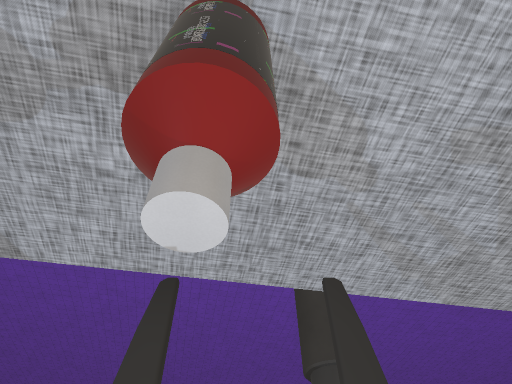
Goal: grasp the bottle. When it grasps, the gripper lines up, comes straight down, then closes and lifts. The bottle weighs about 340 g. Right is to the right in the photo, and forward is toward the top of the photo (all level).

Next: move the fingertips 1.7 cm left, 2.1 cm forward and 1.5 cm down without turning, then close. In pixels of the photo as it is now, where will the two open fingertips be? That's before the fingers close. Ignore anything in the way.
[128, 208] and [275, 208]

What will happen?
It's held firmly, and lifts cleanly.

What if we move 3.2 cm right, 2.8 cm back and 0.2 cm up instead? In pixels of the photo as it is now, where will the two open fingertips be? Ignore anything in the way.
[268, 324] and [393, 323]

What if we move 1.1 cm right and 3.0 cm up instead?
[199, 368] and [375, 367]
